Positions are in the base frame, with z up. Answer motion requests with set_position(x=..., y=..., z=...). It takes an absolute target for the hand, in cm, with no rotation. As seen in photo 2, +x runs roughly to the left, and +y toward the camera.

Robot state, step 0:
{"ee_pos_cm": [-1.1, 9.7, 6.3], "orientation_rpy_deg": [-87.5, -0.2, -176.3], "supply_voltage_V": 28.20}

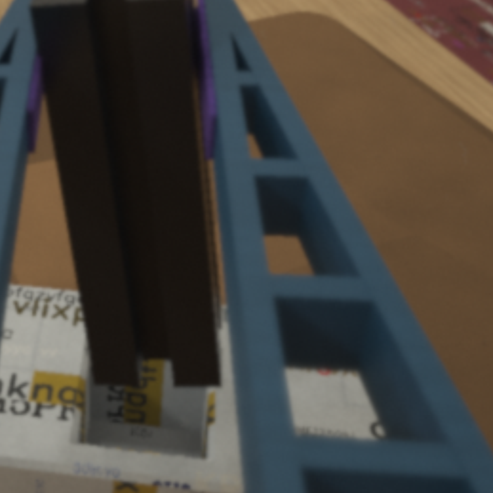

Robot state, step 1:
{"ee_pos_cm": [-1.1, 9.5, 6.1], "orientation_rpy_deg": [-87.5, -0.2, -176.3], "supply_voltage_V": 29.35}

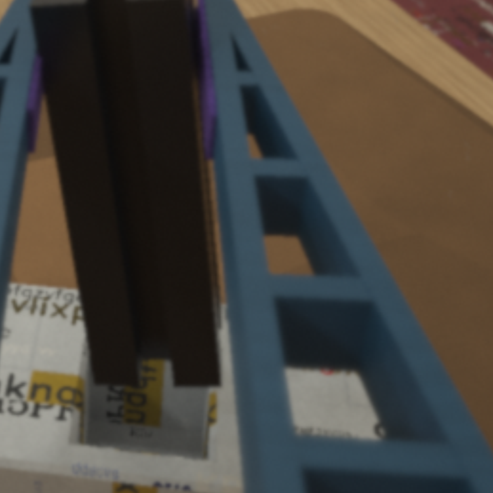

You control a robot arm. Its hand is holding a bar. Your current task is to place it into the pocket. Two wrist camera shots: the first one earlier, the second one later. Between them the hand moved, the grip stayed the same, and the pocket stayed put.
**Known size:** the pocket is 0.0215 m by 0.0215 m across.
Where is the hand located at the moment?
[-1.1, 9.5, 6.1]
